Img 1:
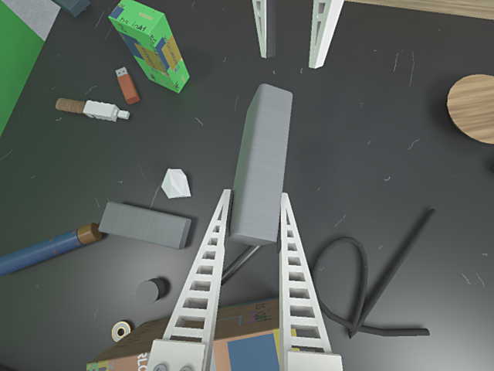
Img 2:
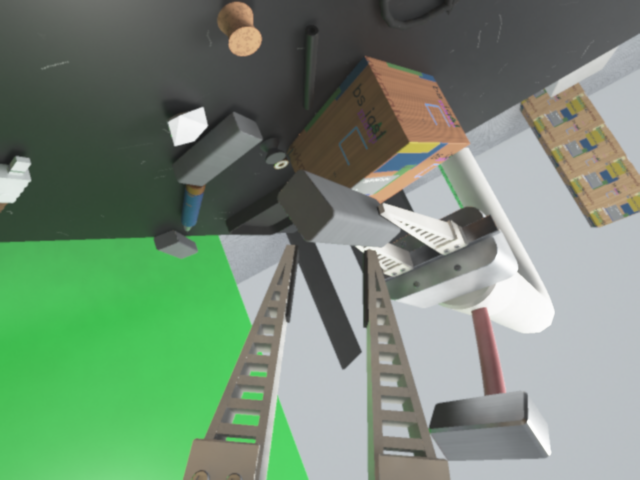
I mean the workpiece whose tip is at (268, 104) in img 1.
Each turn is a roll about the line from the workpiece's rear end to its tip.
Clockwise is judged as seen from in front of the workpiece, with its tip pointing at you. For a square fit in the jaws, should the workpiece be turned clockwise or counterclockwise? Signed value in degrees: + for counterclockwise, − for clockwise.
-16.4
